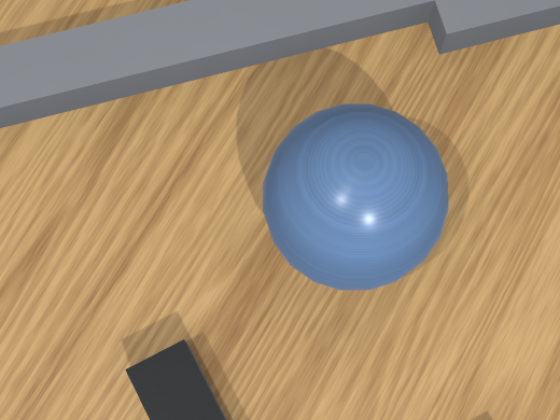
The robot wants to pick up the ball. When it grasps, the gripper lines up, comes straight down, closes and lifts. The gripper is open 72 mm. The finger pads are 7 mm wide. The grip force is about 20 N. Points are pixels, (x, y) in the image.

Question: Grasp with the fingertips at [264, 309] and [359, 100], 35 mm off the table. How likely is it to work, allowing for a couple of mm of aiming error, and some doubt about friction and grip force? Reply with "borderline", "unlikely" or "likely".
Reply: borderline
